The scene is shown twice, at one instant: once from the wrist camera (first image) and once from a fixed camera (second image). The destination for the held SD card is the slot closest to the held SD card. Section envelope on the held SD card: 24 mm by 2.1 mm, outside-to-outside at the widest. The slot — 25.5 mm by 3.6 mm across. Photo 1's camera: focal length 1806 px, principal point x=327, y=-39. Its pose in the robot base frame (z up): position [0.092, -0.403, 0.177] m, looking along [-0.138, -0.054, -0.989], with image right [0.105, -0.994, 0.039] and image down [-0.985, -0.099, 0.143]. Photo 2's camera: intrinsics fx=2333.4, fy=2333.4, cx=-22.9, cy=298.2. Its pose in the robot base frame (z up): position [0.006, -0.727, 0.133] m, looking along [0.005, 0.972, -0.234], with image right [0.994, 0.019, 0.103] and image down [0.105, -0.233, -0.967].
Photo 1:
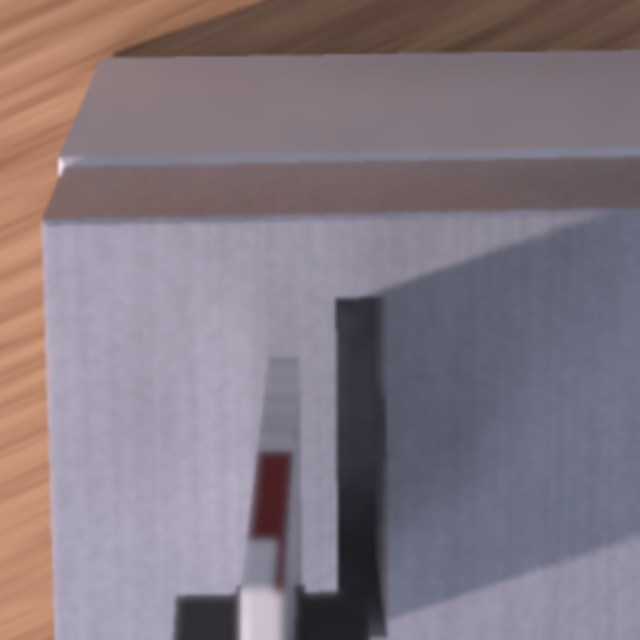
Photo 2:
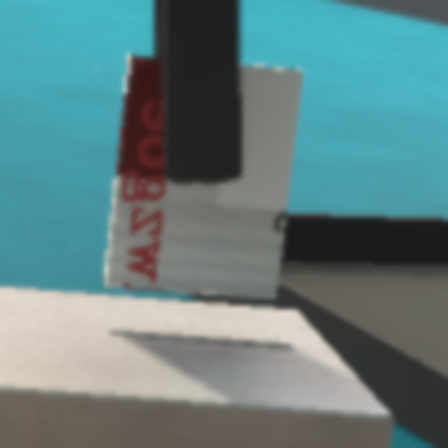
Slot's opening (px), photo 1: x=361, y=470
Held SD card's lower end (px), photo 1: x=286, y=524
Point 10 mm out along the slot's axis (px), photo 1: x=370, y=534
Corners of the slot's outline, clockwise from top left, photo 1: x=335, y=297, x=386, y=296, x=387, y=637, x=337, y=639
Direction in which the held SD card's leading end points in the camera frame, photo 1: [0.01, -0.15, 0.99]
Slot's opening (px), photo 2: x=202, y=339
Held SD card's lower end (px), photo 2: x=189, y=292
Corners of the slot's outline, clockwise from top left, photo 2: x=108, y=329, x=289, y=343, x=295, y=350, x=112, y=336
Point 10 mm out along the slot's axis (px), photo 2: x=211, y=269
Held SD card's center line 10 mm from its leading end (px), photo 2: x=197, y=221
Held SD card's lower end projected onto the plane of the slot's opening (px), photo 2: x=185, y=328
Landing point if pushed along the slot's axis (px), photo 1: x=285, y=490

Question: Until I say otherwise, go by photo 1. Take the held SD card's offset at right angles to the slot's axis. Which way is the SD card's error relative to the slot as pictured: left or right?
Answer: Left

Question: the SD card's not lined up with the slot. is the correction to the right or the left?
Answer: to the right

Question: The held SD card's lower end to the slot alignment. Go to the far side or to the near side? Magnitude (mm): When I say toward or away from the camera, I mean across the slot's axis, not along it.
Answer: 1 mm to the near side

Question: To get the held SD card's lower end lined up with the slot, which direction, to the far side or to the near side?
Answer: Near side

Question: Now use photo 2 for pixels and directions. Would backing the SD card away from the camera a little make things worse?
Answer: Yes

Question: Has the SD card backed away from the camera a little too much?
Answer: Yes
